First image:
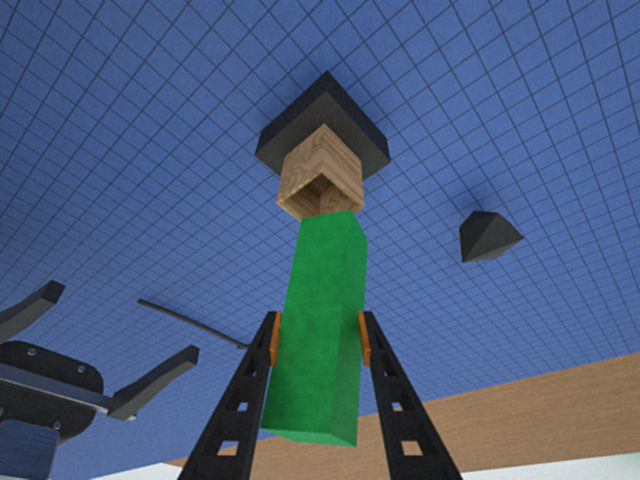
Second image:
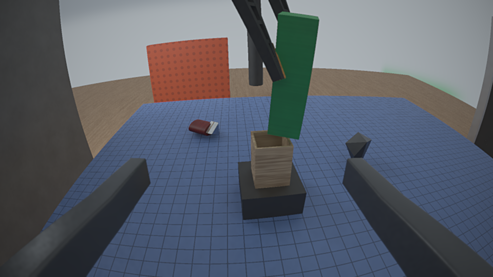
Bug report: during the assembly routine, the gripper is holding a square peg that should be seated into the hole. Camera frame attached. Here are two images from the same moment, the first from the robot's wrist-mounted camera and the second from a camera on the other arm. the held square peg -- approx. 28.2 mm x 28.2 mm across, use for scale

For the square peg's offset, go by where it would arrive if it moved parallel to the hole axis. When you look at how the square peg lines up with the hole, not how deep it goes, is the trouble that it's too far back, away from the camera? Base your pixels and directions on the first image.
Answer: Yes
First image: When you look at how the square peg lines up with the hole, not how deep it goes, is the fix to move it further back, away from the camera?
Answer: No
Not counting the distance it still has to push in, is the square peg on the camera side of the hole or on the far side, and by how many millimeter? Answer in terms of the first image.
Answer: On the far side, 9.4 mm.
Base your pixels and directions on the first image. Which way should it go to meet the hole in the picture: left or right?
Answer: Left
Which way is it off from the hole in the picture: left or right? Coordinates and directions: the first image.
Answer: Right
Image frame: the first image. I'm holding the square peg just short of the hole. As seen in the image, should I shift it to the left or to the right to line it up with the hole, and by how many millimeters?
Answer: To the left, 8.7 mm
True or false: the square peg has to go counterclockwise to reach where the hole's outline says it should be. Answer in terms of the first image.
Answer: True.
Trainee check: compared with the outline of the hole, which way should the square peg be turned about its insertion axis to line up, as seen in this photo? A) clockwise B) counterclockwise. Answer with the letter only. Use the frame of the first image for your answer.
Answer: B
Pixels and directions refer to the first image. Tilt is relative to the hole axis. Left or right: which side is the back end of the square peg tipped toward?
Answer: Left
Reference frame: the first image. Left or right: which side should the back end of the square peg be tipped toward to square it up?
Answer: Right
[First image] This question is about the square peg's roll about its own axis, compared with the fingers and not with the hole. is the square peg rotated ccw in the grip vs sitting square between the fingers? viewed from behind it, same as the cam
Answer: yes
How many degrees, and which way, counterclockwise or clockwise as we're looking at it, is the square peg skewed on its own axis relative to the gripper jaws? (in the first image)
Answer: 23 degrees counterclockwise
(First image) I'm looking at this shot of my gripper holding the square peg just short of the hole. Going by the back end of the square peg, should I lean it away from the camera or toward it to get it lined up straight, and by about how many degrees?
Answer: Toward the camera, 8°
